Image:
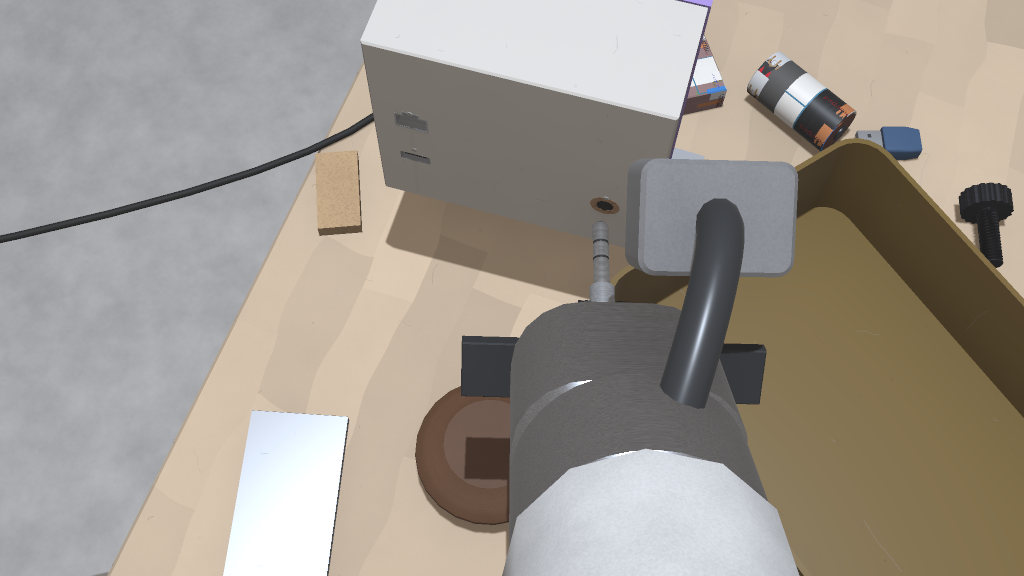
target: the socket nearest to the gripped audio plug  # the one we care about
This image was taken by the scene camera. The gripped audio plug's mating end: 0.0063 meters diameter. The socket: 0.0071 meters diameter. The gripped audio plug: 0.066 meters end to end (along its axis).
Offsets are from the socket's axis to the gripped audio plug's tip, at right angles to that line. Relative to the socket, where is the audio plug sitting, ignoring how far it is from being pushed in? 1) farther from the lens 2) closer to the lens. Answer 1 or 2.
1

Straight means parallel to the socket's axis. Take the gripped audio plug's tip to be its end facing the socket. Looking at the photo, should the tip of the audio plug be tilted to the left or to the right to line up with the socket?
To the right.

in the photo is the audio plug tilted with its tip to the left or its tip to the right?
left

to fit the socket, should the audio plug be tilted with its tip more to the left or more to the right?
right

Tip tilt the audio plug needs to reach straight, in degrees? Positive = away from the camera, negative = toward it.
-6°
